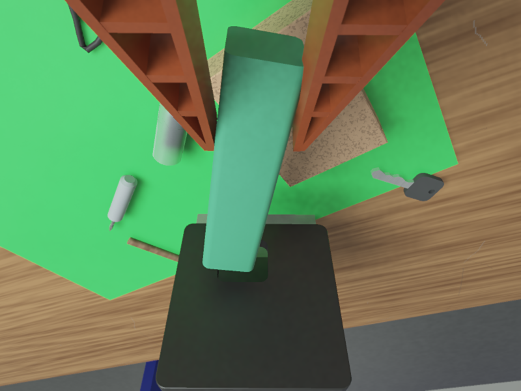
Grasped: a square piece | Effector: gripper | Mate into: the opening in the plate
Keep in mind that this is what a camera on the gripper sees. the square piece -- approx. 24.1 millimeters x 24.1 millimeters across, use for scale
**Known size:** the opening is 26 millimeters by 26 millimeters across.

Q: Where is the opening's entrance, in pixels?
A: [243, 259]
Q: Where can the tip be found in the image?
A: [229, 249]
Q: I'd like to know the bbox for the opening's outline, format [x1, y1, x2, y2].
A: [216, 239, 268, 282]
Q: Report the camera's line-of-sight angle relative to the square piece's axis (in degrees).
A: 38°
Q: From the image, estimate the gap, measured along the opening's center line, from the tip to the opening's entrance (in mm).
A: 13.8 mm
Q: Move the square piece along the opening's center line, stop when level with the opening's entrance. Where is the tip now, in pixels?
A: [230, 264]
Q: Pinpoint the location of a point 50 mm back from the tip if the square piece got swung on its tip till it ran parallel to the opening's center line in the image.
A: [222, 174]
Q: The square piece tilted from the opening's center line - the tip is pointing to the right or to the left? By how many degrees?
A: Left, 9°
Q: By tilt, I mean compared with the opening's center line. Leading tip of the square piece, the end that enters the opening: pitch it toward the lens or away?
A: Away
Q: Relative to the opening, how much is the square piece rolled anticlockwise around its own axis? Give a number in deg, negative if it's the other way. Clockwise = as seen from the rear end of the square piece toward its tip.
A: 1
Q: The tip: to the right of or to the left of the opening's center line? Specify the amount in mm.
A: Left, 6.7 mm
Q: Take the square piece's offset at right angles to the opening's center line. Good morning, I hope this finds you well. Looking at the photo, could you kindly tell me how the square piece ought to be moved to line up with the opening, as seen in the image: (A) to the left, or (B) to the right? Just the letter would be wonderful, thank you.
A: B
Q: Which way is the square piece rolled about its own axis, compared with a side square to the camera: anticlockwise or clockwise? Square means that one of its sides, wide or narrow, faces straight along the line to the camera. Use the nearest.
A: Anticlockwise
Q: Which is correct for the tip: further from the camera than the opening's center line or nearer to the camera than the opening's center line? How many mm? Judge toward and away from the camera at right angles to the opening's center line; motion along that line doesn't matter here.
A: Nearer, 2.5 mm
